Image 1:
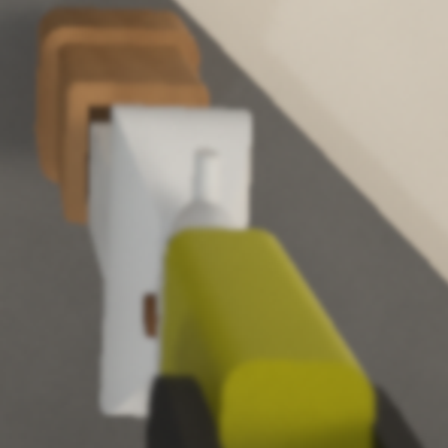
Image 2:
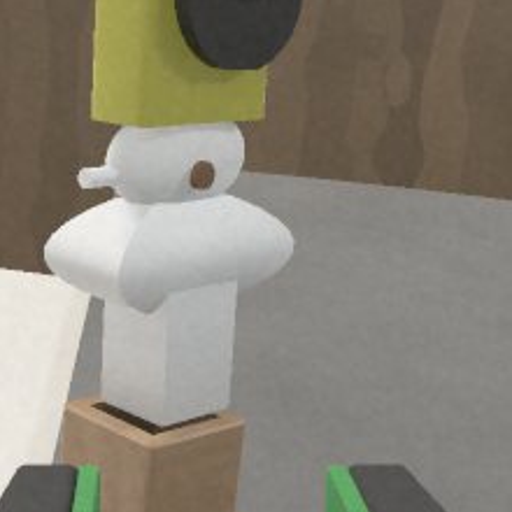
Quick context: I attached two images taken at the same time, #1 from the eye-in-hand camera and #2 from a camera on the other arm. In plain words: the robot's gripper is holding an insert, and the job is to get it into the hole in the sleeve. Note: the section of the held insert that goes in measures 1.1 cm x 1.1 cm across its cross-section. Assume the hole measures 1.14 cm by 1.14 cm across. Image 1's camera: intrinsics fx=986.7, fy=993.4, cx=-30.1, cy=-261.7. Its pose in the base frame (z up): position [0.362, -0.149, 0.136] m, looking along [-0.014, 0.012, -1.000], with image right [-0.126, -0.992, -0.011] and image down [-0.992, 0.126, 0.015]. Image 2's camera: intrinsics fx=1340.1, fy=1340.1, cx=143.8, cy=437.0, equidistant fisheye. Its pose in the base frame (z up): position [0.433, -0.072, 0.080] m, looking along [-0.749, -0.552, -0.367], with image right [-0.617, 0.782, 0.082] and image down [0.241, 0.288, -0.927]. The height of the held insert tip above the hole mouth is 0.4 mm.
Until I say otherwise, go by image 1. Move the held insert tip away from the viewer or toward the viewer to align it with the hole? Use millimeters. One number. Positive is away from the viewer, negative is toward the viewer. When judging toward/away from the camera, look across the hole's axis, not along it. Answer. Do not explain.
-1.5
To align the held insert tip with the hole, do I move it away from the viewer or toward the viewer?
Toward
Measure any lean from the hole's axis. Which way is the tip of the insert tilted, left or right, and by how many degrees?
Left, 2 degrees
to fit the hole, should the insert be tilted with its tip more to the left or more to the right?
right
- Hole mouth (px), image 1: (136, 155)
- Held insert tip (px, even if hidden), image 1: (136, 171)
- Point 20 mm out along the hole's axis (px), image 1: (170, 248)
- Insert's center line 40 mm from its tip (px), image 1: (237, 403)
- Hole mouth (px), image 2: (154, 411)
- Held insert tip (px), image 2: (164, 405)
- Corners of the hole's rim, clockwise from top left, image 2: (88, 405), (156, 389), (221, 417), (153, 435)
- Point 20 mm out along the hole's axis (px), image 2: (169, 250)
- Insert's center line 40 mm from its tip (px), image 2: (182, 74)
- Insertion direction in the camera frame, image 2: [-0.08, 0.93, 0.37]
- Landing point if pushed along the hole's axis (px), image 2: (164, 408)
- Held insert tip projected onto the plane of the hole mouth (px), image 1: (136, 169)
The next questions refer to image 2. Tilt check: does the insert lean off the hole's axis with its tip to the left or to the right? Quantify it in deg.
Right, 2°
